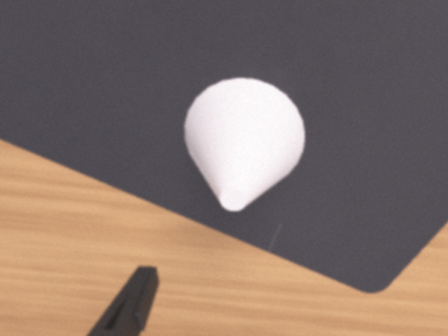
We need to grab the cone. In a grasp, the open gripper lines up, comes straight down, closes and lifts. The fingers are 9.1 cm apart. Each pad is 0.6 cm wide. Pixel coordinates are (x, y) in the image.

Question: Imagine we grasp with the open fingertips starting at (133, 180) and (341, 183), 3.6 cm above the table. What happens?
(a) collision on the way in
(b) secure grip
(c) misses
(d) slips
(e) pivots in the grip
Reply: b
